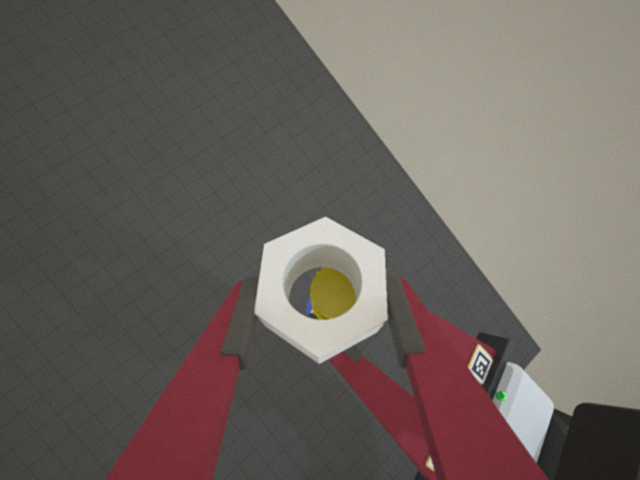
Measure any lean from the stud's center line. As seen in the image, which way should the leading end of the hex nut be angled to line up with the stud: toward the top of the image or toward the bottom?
top
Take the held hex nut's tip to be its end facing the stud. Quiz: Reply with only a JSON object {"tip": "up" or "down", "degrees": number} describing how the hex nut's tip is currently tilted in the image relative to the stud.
{"tip": "down", "degrees": 2}
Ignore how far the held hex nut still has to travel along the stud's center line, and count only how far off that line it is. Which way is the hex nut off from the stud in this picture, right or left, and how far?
Left, 6.9 mm
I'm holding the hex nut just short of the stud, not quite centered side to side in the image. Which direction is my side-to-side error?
Leftward.
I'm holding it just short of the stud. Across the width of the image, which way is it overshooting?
To the left.
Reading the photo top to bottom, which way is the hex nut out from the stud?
Toward the bottom
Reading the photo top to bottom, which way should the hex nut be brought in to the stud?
Toward the top
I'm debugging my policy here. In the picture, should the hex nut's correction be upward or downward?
Upward
